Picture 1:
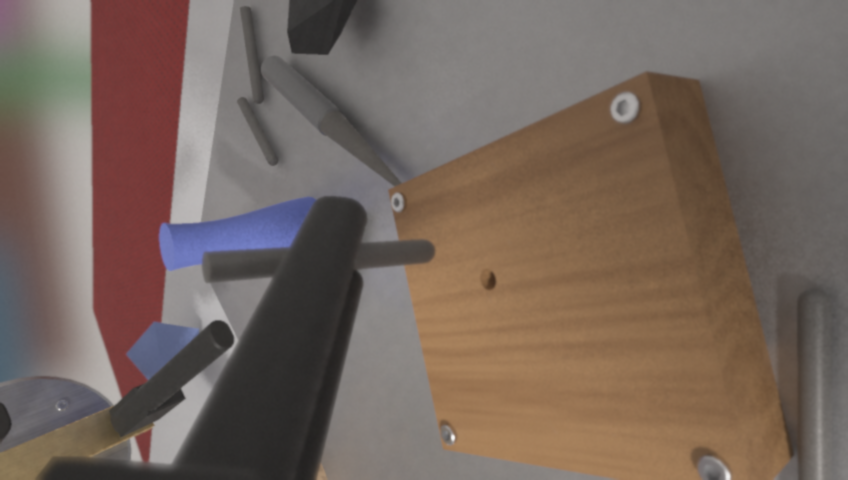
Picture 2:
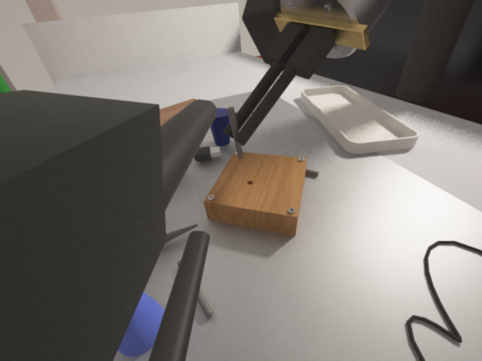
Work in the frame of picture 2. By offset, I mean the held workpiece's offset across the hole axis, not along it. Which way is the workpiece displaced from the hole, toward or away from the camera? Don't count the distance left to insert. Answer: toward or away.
away
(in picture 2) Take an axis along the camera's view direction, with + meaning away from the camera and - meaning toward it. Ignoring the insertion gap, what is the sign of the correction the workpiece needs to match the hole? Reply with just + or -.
-
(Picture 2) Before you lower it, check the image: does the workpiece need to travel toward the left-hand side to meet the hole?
No
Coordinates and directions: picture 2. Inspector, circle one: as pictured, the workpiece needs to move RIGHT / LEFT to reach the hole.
Right
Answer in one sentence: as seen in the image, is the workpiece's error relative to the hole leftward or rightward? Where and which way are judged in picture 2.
Its error is leftward.
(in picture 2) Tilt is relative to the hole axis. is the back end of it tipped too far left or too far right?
left
